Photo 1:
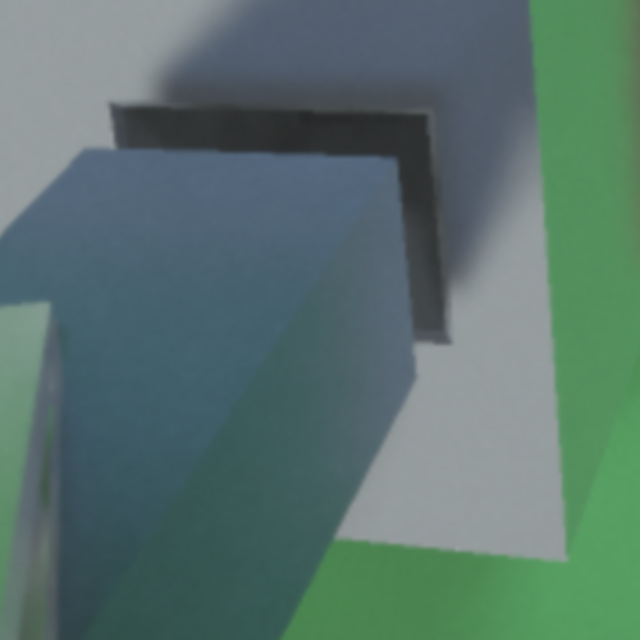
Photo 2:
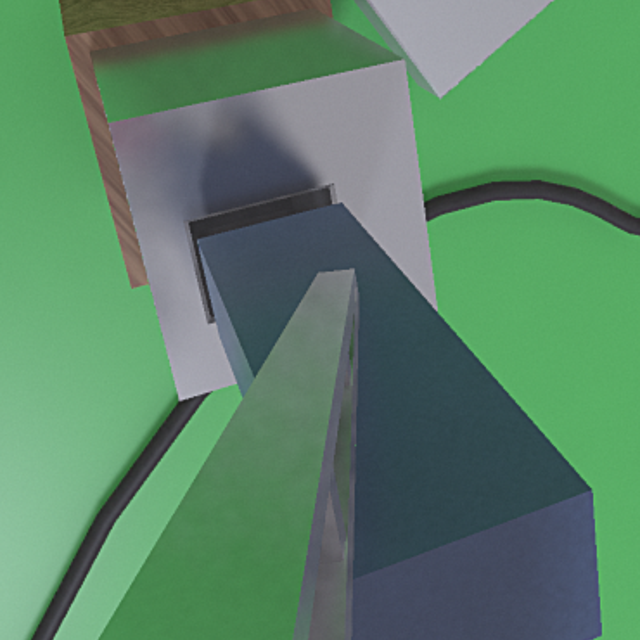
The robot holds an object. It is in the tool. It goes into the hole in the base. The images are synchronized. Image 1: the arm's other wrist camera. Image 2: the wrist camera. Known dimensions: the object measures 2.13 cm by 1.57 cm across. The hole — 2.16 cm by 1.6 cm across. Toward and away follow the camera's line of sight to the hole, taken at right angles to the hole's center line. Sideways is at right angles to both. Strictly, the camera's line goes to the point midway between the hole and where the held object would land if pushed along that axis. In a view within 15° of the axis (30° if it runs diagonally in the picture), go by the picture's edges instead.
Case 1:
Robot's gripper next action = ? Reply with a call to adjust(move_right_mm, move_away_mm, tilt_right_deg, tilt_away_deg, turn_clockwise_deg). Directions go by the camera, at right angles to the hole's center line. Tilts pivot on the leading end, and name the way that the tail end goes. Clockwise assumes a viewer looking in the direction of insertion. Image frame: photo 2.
adjust(-0.1, 0.0, 0, 0, 0)
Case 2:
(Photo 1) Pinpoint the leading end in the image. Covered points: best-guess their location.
(249, 262)
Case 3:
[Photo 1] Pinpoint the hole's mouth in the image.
(280, 222)
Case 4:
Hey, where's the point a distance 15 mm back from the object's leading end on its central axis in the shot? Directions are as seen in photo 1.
(168, 374)
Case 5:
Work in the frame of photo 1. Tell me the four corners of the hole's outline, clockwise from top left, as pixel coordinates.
(118, 110), (424, 117), (443, 336), (148, 316)
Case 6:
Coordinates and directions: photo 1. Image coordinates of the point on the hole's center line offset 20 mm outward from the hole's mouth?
(176, 365)
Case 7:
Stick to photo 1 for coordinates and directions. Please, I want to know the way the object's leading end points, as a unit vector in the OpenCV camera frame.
[0.35, -0.39, 0.85]
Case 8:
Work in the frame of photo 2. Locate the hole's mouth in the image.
(270, 253)
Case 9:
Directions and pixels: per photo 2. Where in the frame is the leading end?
(280, 269)
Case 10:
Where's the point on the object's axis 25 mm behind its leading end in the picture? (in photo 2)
(326, 347)
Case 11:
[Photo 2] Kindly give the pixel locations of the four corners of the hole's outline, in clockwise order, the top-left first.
(188, 223), (330, 188), (346, 281), (211, 319)
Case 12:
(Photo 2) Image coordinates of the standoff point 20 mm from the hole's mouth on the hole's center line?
(303, 309)
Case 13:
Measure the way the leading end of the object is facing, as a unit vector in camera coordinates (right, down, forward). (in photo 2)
[-0.35, -0.31, 0.88]
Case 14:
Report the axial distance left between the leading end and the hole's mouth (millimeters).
6
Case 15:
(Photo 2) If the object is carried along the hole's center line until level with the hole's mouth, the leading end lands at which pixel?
(271, 253)
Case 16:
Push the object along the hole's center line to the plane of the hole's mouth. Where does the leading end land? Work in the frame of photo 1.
(278, 222)
